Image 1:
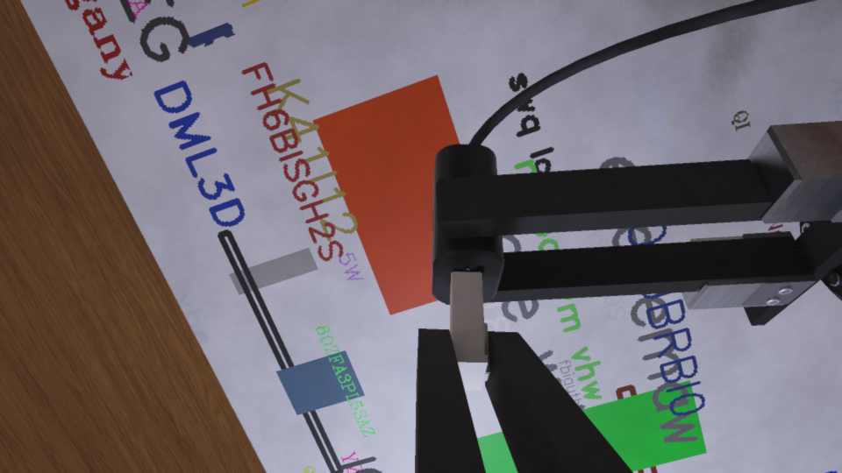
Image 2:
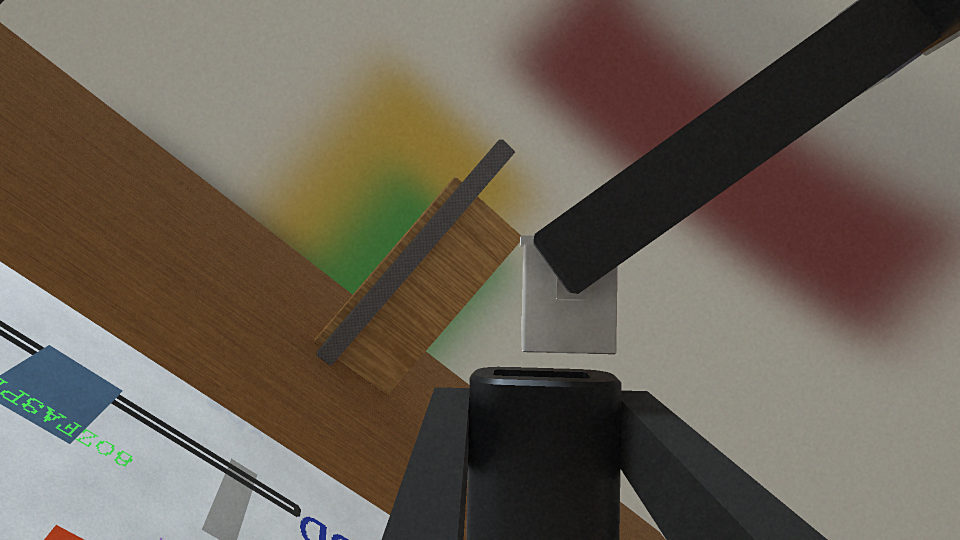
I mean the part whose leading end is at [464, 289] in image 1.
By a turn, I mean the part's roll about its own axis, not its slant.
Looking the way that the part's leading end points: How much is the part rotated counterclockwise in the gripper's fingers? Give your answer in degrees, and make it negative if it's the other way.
+3
